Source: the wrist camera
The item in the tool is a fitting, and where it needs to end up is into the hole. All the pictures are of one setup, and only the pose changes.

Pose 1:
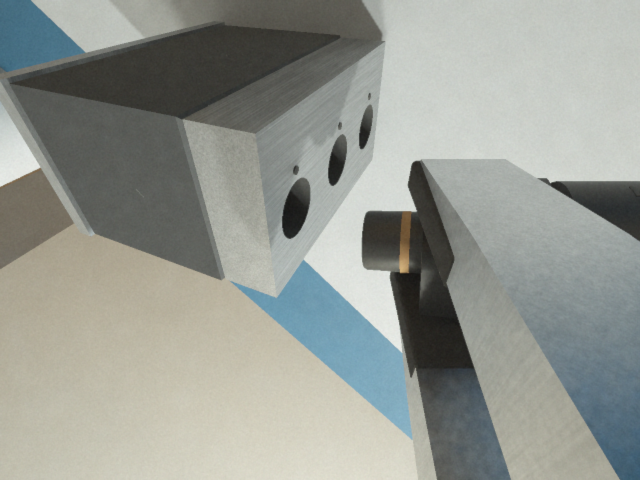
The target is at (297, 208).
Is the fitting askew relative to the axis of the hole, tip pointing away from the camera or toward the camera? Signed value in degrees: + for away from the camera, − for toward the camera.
-2
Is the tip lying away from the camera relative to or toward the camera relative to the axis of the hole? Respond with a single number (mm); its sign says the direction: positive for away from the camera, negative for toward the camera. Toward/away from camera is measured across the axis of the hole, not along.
2.0
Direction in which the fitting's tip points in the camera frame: [-0.96, -0.04, 0.28]

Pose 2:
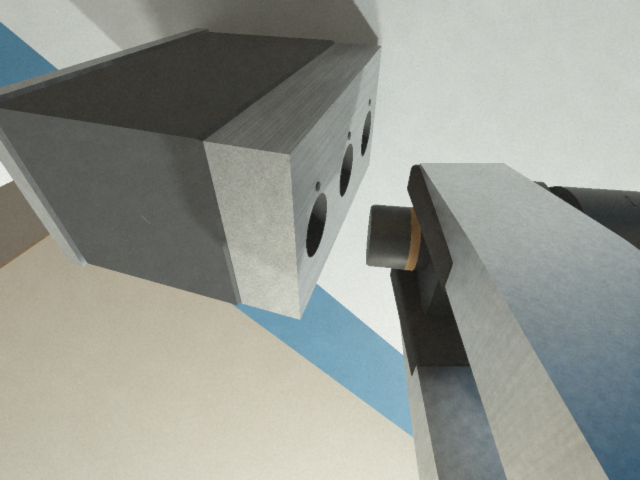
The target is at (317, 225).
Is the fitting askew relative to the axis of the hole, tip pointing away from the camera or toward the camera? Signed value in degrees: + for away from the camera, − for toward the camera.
-9
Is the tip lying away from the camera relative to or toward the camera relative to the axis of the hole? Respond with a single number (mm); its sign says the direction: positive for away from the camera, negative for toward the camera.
-0.4
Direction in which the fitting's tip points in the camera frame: [-0.99, -0.08, 0.09]

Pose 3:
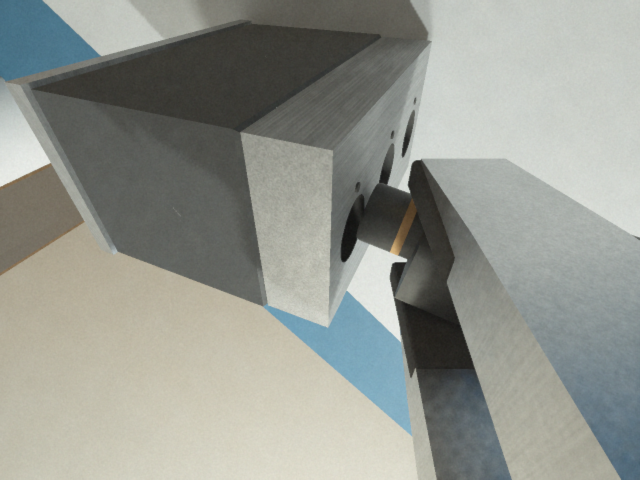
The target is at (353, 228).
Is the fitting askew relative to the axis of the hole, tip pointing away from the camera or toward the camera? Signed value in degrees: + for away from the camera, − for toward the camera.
-5
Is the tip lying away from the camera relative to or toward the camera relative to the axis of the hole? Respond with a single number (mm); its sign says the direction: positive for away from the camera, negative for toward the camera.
4.5
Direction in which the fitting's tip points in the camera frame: [-0.90, -0.37, 0.21]

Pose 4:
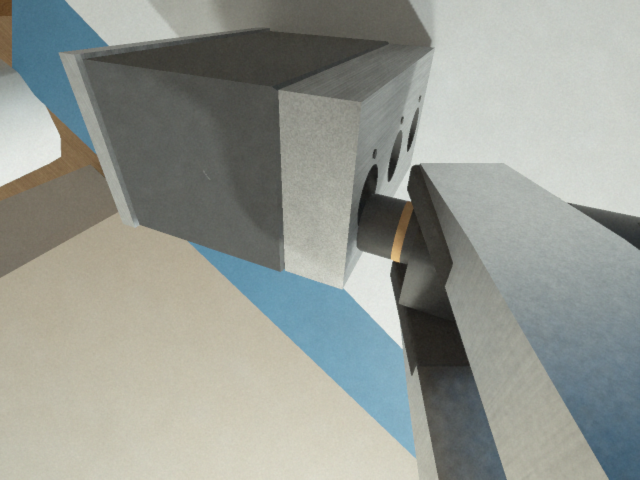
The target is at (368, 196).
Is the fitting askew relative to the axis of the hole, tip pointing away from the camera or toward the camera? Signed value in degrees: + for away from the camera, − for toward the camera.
0
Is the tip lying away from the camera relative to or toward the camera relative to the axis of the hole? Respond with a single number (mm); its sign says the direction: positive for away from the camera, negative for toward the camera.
-1.3
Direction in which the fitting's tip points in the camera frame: [-0.91, -0.27, 0.31]

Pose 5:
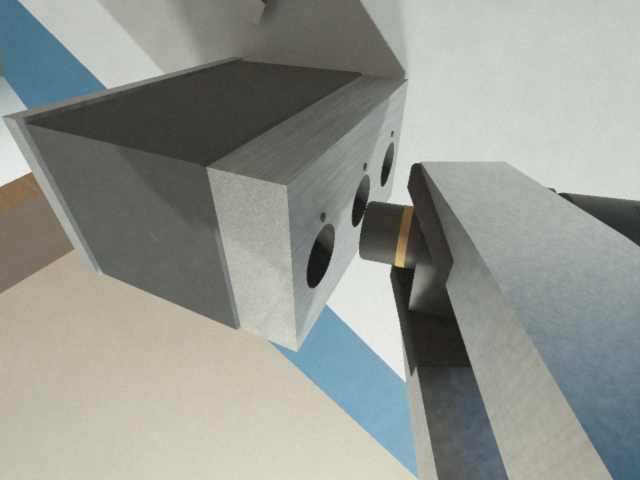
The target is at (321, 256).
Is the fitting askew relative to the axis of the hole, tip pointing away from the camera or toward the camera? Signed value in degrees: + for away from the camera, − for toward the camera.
-3
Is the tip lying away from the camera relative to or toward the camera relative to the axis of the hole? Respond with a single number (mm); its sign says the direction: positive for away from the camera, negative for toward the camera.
4.7
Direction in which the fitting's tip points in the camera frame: [-0.95, -0.17, 0.28]

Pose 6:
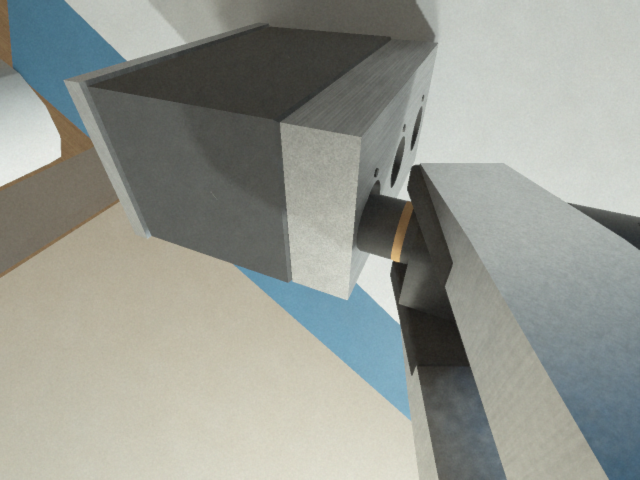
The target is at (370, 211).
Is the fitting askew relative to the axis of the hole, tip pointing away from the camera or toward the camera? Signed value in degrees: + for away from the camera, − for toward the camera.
0
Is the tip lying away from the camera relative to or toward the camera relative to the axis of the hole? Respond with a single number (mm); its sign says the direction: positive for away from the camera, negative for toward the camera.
-3.4
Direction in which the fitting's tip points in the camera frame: [-0.91, -0.27, 0.31]

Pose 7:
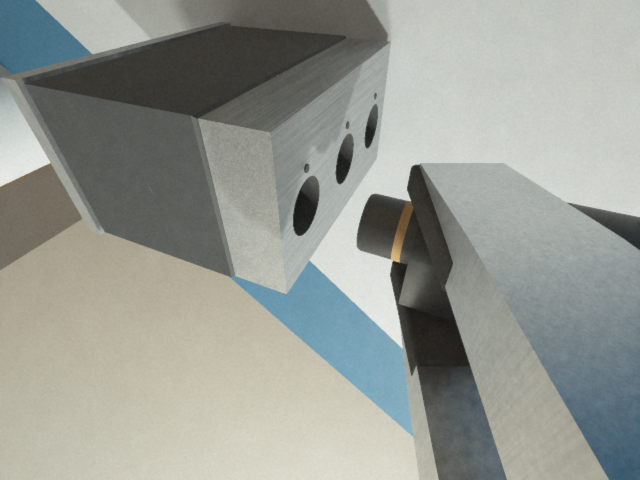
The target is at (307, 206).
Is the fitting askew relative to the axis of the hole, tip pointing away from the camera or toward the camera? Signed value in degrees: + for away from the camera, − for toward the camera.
0
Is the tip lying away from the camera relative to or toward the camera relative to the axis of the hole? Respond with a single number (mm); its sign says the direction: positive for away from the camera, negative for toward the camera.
0.0
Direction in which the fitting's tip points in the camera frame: [-0.91, -0.27, 0.31]

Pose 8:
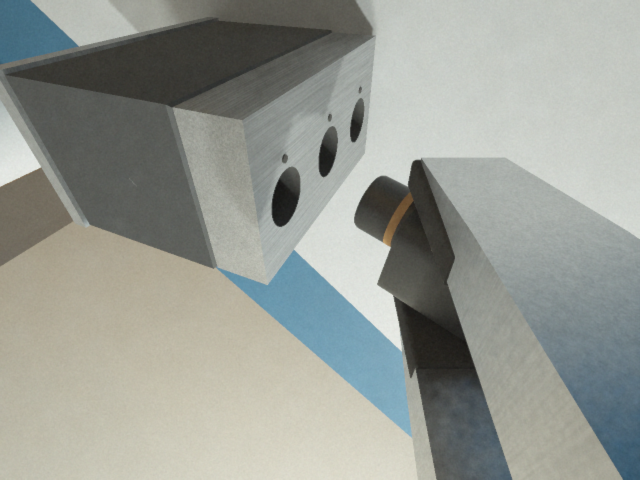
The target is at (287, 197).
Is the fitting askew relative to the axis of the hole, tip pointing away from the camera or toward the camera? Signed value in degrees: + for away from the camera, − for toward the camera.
6
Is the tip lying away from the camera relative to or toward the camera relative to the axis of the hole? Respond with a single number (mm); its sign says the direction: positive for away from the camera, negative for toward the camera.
2.3
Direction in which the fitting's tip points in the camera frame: [-0.79, -0.50, 0.37]
